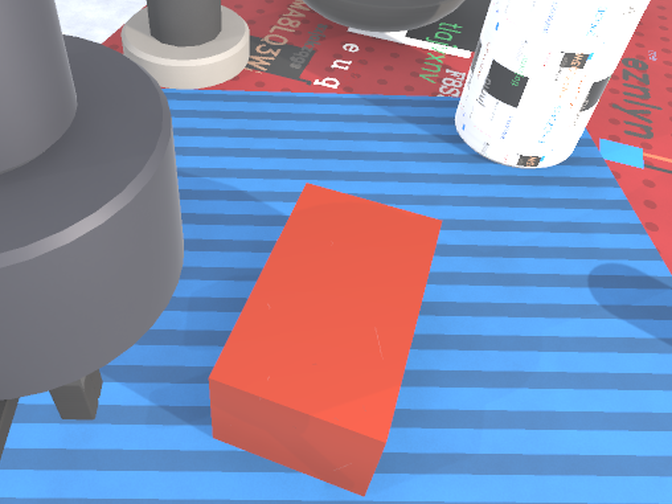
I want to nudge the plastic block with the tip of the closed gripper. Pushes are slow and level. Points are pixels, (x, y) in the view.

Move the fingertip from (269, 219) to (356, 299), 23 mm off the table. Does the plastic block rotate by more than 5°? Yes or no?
Yes
